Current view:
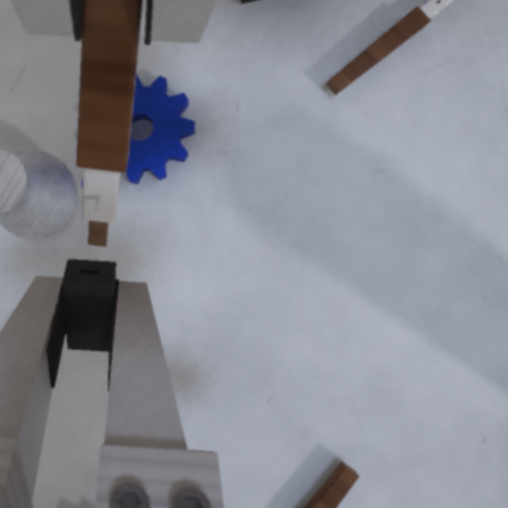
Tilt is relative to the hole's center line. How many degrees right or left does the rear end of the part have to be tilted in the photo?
3° left.
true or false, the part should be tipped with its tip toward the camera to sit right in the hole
true
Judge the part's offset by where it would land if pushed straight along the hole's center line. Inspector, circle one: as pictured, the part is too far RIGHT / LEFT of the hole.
Right
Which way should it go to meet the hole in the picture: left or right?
Left
